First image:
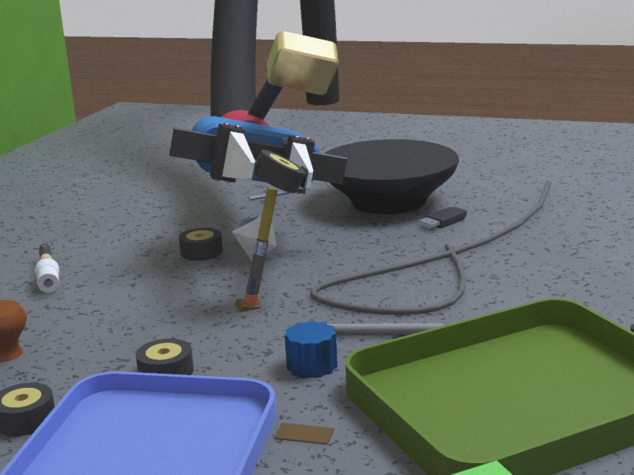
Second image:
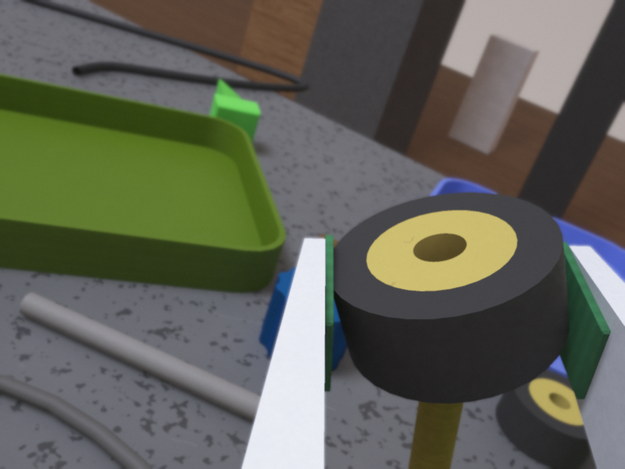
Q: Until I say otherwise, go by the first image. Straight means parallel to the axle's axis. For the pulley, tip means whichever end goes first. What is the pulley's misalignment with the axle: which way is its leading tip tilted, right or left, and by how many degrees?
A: Left, 16 degrees
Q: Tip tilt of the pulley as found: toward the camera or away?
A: As found, the tip is tilted 2° toward the camera.
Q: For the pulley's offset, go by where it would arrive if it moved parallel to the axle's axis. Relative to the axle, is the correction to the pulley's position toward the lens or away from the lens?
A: Toward the lens
